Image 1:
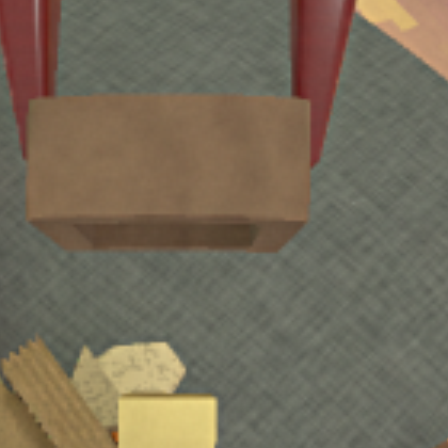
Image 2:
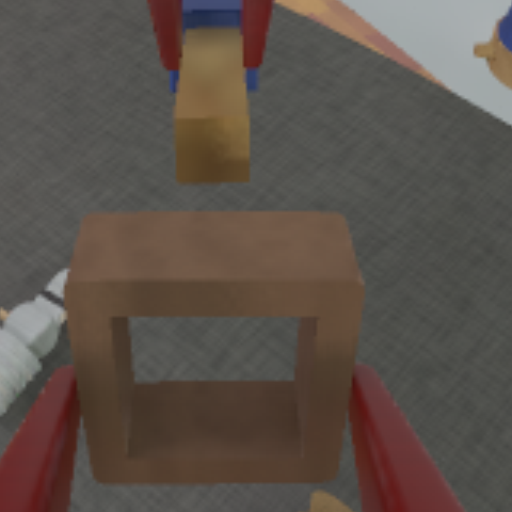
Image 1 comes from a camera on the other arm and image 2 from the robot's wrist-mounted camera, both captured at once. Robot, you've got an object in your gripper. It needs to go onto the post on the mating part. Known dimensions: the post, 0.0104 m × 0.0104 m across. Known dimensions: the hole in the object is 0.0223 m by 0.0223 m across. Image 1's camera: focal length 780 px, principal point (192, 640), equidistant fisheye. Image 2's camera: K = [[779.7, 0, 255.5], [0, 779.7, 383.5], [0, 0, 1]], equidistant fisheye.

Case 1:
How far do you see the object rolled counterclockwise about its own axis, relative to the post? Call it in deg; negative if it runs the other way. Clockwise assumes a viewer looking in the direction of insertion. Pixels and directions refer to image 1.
-1
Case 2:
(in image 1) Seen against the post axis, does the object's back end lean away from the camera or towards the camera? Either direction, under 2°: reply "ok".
ok
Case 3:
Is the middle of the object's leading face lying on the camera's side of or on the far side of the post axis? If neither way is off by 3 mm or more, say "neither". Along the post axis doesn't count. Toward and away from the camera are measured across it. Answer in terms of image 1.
far side
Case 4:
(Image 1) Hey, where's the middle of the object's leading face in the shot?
(169, 236)
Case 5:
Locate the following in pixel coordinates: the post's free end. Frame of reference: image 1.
(167, 395)
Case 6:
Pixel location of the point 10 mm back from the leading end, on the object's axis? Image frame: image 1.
(170, 163)
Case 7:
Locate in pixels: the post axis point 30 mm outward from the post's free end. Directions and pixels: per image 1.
(170, 140)
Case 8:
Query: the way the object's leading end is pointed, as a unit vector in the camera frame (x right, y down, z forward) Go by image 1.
[-0.01, 0.93, 0.37]
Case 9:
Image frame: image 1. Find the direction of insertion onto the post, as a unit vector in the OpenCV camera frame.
[-0.01, 0.93, 0.37]
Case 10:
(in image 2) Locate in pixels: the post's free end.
(212, 151)
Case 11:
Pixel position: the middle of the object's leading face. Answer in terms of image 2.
(213, 317)
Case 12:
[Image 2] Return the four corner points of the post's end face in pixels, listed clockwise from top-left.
(173, 118), (248, 116), (248, 182), (177, 184)
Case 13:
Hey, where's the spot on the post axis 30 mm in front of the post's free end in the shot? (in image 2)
(211, 265)
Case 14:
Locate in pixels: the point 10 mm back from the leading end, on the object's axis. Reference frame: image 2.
(214, 366)
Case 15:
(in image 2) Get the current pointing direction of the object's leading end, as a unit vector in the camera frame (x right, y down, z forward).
[-0.04, -0.67, 0.74]
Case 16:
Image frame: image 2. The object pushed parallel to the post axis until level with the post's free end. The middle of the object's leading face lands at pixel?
(213, 236)
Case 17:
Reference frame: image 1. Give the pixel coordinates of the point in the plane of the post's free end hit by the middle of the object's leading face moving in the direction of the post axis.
(168, 388)
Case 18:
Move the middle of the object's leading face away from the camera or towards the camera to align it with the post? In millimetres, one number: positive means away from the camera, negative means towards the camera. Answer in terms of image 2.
-14
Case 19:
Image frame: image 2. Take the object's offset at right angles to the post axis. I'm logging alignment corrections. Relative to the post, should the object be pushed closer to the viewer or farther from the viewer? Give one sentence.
It should be pushed closer to the viewer.
